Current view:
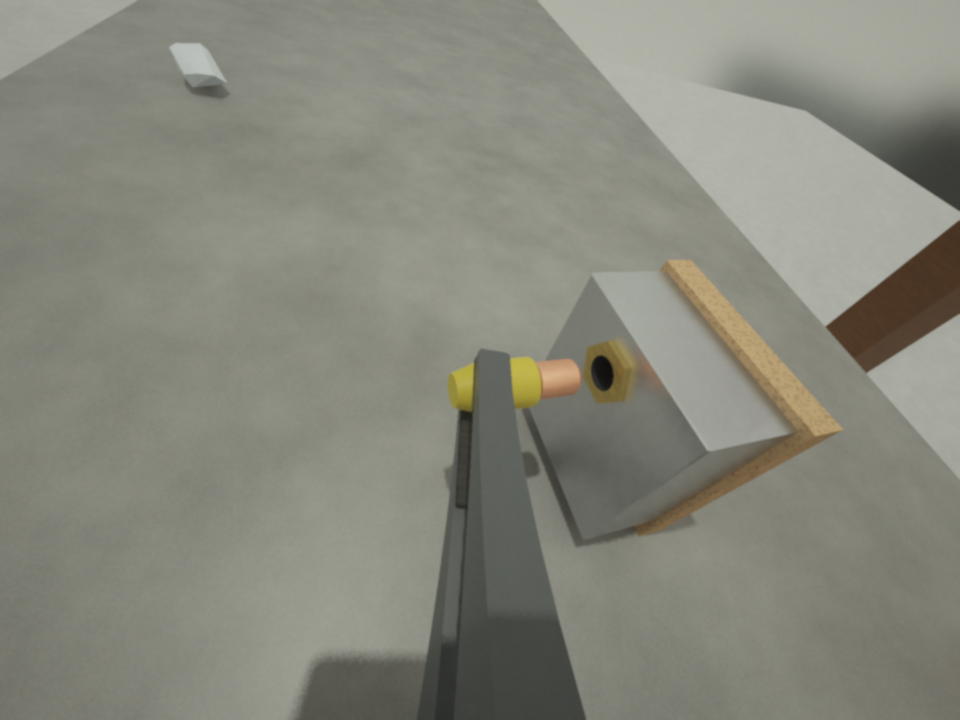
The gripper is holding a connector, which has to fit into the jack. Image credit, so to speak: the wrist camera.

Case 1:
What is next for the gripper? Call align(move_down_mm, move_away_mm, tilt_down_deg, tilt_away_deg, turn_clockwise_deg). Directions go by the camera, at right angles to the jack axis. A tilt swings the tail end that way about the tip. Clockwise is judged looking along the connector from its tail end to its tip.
align(0.0, 0.1, 0, 0, 0)
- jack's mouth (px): [601, 373]
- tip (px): [574, 376]
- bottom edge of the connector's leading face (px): [575, 389]
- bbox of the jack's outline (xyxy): [591, 355, 613, 391]
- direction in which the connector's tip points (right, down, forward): [0.94, -0.09, 0.34]
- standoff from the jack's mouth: 9.3 mm
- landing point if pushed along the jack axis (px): [602, 373]
